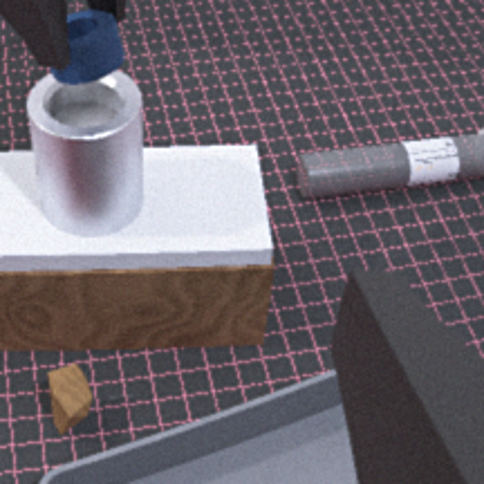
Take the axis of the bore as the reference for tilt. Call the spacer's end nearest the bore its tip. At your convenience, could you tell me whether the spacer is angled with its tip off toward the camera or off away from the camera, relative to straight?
Toward
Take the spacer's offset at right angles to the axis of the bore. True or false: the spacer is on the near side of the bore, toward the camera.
True
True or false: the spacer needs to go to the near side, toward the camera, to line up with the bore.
False
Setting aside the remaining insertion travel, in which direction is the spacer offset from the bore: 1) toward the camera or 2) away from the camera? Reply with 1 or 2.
1
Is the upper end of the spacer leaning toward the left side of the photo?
Yes
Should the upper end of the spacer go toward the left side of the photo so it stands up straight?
No
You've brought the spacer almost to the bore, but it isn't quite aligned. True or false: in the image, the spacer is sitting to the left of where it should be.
False
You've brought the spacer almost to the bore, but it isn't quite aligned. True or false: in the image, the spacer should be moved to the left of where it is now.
True
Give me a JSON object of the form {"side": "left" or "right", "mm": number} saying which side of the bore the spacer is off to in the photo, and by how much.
{"side": "right", "mm": 2}
